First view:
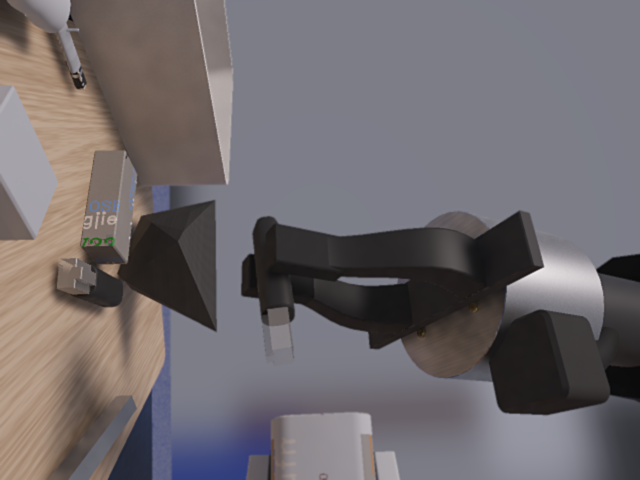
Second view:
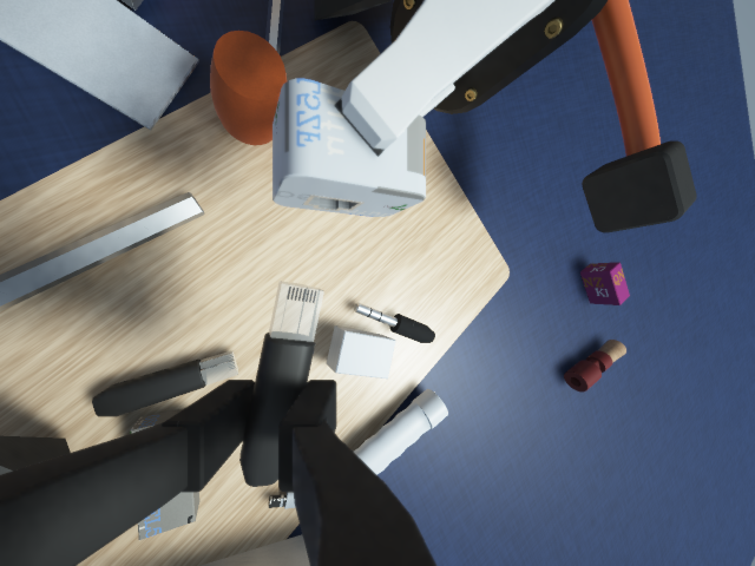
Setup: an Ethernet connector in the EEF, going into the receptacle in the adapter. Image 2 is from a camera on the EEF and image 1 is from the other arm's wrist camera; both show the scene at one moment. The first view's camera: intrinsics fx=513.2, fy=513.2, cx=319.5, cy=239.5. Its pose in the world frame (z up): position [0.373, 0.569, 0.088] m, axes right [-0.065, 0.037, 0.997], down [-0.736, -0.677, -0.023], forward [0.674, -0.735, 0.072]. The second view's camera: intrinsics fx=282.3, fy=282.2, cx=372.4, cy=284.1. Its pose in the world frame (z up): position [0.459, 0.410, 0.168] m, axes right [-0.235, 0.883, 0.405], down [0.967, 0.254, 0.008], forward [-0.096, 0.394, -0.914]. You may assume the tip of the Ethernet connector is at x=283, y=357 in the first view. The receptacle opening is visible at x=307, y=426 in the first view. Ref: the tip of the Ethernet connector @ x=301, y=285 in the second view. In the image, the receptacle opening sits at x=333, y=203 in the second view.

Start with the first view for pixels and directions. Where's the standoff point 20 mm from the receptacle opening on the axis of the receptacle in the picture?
x=305, y=357
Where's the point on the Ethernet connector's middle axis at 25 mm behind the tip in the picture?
x=275, y=291
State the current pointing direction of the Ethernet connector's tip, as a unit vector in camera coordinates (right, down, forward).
[0.16, 0.78, -0.61]
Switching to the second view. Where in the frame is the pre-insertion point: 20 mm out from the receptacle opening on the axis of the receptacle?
x=333, y=277
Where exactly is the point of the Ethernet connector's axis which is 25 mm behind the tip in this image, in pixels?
x=283, y=371
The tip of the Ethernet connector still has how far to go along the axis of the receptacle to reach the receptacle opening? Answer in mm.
22.2 mm
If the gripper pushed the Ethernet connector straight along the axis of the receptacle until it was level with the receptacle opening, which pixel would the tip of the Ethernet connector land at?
x=301, y=206
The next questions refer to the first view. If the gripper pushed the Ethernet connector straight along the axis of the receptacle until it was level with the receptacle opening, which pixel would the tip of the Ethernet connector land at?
x=284, y=431
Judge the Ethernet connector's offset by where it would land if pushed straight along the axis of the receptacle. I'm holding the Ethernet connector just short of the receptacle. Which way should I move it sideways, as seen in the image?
Right.
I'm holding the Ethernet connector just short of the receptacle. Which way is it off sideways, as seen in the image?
Left.
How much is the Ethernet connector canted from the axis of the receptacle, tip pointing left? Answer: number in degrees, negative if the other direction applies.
-6
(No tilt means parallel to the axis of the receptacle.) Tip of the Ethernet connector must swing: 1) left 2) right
1
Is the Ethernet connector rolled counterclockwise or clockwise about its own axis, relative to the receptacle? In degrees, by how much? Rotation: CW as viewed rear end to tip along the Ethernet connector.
2° counterclockwise
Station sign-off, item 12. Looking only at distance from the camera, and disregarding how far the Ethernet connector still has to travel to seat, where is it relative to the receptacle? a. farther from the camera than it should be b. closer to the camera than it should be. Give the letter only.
a
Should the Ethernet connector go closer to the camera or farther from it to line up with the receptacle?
Closer
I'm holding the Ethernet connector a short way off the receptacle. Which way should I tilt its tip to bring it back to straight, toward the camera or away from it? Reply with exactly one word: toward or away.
away
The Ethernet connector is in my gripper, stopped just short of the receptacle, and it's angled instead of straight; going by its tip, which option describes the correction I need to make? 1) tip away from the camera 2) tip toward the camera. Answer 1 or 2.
1
